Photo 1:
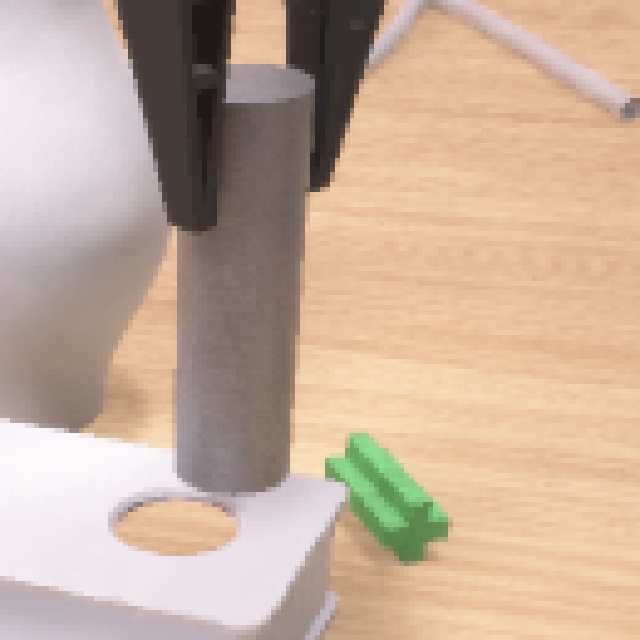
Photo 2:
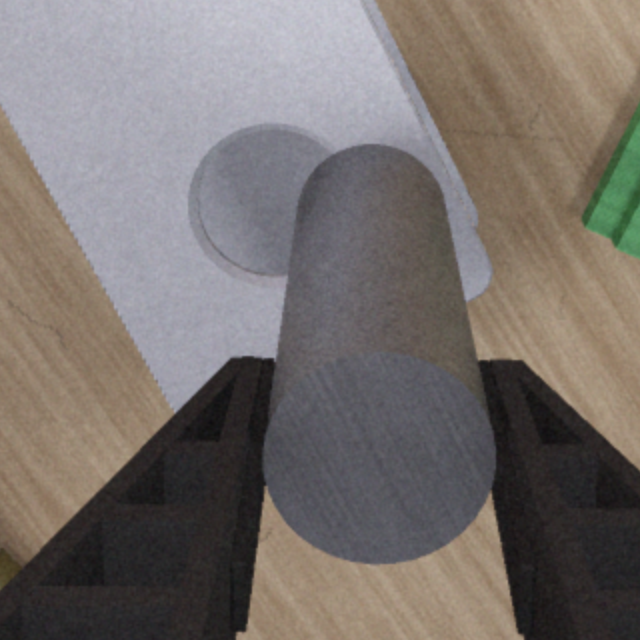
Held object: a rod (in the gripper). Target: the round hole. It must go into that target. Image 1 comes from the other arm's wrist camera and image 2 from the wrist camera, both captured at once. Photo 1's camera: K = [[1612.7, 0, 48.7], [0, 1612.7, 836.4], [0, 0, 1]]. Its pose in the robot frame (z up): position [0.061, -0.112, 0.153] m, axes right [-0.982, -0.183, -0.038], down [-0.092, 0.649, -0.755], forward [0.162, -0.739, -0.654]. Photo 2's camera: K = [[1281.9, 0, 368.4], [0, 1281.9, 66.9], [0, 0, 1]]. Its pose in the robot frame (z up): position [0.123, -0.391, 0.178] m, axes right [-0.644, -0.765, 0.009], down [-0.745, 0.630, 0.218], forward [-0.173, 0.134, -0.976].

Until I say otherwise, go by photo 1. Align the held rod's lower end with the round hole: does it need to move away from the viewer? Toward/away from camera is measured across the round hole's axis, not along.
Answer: No
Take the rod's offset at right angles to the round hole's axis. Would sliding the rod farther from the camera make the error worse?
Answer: Yes
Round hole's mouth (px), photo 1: (177, 520)
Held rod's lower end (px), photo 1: (232, 467)
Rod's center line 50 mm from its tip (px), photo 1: (244, 160)
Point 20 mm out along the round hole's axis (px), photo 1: (178, 408)
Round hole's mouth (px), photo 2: (274, 206)
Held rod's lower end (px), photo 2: (371, 216)
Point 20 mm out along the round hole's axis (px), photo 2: (263, 262)
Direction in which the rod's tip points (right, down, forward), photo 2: [-0.01, -0.22, 0.98]
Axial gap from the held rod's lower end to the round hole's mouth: 5 mm
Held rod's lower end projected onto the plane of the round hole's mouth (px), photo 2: (371, 203)
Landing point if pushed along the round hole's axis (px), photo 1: (231, 493)
